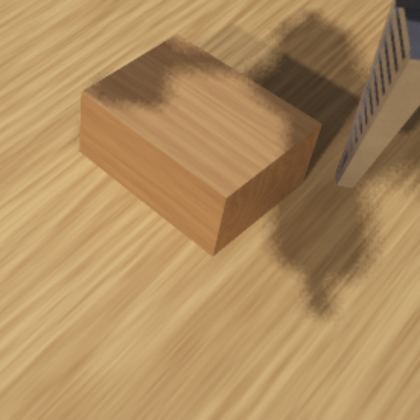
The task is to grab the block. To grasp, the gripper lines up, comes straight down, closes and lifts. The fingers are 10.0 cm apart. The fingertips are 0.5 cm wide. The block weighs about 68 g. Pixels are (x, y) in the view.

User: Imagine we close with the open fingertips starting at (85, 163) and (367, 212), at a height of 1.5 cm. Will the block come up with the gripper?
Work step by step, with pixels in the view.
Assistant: Way in: clear.
The fingers overlap it by 1.7 cm from their tips.
They meet a corner or a slope.
That's too steep for friction to hold.
Answer: No.
